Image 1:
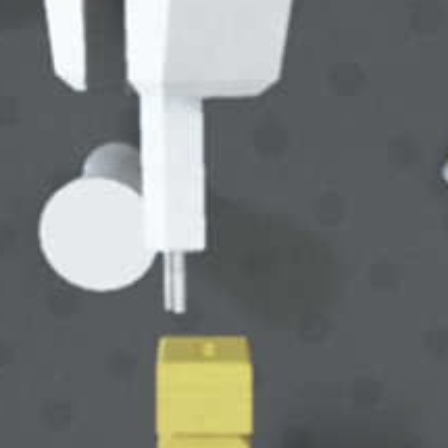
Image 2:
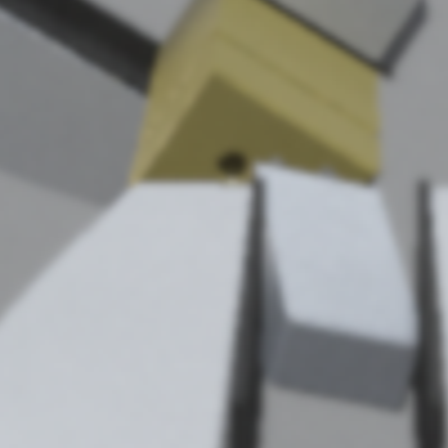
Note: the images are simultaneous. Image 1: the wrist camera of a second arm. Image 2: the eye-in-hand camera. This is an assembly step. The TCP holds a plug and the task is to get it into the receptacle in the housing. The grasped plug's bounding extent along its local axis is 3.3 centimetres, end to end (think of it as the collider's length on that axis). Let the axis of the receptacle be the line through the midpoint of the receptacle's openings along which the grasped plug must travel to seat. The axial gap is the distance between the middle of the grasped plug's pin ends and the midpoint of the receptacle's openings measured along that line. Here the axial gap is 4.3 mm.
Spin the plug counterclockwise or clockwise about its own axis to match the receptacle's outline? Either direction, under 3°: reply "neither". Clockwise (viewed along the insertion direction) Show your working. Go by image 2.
Across its tip, its midline runs from (265, 165) to (335, 180)
Matched to the receptacle, that would run from (270, 155) to (330, 190)
So it's rolled about 19° counterclockwise
=> clockwise
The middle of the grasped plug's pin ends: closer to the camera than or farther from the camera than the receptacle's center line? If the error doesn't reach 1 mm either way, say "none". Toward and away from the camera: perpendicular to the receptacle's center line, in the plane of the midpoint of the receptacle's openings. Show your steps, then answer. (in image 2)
Image 2: tip at (300, 173), receptacle at (255, 180)
Image 1: tip at (175, 310), receptacle at (204, 349)
Let g be the gap along the axis, d the offset away from image 2's camera, and s the offset to the right in image 2
s ≈ 3.0 mm
In image 2 it looks -0.8 mm out along the axis: 0.3 g + 0.96 d - 0.02 s = -0.8
In image 1 it looks 4.5 mm out along the axis: 0.97 g + 0.11 d + 0.2 s = 4.5
Solving: g = 4.3 mm, d = -2.1 mm
=> closer
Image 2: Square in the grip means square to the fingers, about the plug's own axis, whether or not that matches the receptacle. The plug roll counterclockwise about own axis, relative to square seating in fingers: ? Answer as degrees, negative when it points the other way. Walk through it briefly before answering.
Across its tip, its midline runs from (265, 165) to (335, 180)
Square in the fingers, that would run from (264, 173) to (336, 172)
So it's rolled about 14° clockwise
=> -14
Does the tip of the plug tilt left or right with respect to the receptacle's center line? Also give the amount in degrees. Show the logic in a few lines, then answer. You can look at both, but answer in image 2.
Tip at (300, 173)
30 mm back along its center line: (340, 343)
If it were straight, that would be at (293, 327)
The difference has a component of 48.8 px right
At about 17.55 px/mm, that's 48.8 / 17.55 = 2.8 mm
Its rear end leans asin(2.8 / 30) = 5° that way, so its tip points left
=> 5° left
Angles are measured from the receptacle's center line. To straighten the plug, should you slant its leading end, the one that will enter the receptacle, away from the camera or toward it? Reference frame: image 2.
away
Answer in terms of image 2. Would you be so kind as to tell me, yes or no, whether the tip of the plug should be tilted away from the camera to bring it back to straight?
Yes
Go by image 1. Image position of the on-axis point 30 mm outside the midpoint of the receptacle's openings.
(204, 79)
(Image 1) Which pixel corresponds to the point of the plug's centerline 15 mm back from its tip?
(172, 176)
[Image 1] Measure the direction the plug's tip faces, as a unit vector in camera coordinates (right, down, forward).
[0.02, 0.98, 0.19]
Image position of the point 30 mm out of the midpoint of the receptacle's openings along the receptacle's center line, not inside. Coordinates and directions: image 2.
(240, 331)
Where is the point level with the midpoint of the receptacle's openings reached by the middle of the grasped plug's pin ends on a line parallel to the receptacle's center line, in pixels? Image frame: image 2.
(301, 154)
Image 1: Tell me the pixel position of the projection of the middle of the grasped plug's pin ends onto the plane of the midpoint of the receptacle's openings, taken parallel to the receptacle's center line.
(176, 346)
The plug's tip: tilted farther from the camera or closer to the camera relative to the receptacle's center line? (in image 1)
closer
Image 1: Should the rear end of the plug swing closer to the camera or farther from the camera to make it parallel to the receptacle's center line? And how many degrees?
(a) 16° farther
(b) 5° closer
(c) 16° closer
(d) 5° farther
b
